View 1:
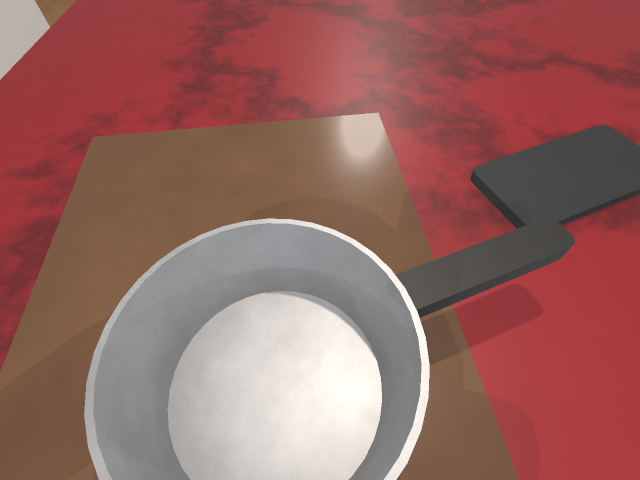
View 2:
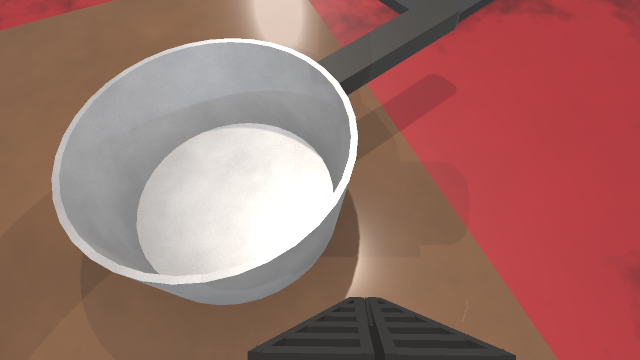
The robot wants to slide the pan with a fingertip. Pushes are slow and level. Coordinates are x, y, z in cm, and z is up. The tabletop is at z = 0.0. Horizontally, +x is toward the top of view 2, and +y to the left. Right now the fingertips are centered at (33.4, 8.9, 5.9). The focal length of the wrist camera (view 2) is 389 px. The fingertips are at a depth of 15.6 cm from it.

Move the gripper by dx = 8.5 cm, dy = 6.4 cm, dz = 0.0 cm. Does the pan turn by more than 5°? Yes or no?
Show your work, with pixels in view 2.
The push goes from (364, 318) to (232, 150).
In view 2, it goes mostly up.
The center of mass is at (236, 175). Projected to the push's height, it's at (222, 141).
The push's line passes through the center of mass.
Pushing up, through the center of mass, slides it with almost no turn.
Answer: No

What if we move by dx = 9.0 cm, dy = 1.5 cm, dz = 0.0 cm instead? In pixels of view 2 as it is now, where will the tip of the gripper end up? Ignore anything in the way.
(325, 142)

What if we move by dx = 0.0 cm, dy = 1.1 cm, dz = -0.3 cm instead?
(337, 320)

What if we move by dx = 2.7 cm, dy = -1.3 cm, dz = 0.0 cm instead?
(391, 255)

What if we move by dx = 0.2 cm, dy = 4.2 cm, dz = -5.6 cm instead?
(278, 340)

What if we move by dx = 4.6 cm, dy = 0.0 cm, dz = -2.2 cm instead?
(356, 234)

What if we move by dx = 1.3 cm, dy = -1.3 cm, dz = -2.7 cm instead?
(386, 302)

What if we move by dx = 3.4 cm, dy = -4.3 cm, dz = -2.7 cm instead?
(442, 260)

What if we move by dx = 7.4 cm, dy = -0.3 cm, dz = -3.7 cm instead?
(358, 202)
